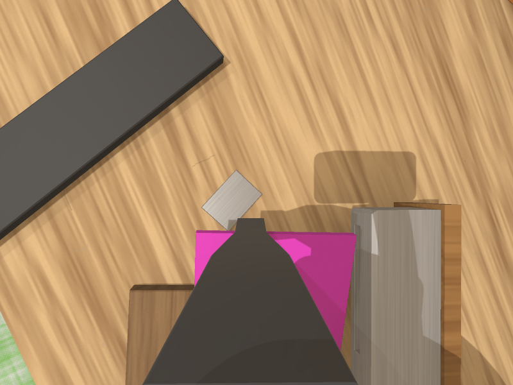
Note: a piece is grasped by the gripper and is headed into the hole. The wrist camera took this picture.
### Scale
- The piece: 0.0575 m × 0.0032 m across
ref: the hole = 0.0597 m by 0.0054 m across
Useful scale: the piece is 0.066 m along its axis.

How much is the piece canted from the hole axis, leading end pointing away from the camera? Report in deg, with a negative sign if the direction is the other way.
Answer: 1

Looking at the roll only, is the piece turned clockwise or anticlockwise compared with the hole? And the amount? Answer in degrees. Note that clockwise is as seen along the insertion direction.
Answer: 12 deg clockwise

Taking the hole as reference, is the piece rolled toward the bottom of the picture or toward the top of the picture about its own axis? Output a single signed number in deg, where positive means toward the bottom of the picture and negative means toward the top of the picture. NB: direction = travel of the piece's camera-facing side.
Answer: 12

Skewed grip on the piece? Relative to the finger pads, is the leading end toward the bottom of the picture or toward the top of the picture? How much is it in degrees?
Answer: 4 deg down

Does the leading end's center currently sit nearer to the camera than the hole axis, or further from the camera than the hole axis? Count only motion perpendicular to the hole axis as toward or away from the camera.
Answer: nearer

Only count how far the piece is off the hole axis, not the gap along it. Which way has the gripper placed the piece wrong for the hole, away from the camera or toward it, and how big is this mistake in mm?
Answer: Toward the camera, 7.2 mm.

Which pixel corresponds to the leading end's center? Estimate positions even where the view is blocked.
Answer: (346, 295)

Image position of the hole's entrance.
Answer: (357, 289)

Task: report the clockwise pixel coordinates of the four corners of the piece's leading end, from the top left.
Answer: (353, 232), (357, 235), (340, 354), (337, 349)

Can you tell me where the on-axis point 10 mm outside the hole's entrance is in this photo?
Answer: (336, 290)

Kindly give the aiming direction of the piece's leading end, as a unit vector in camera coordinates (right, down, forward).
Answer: [0.99, 0.04, 0.15]

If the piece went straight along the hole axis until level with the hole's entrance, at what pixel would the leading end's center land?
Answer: (365, 294)

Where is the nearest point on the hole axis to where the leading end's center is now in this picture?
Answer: (339, 289)
